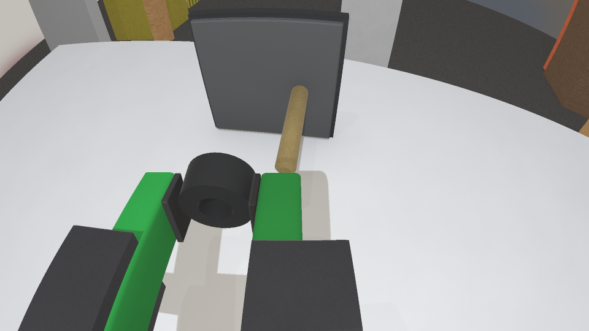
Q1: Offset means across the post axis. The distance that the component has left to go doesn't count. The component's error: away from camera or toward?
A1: Toward the camera.
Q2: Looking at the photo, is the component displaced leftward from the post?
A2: Yes
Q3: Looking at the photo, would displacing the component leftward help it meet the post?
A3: No
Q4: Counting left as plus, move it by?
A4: -24.4 mm
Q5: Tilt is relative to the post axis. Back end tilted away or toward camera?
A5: toward
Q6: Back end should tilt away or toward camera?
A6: away
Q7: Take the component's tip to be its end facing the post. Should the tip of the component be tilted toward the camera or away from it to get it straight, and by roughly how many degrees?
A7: Toward the camera, 6°
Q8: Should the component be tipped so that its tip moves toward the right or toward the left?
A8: Its tip should move toward the right.
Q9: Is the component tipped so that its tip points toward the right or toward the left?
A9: Its tip points toward the left.
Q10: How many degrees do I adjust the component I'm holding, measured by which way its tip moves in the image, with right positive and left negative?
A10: 6°
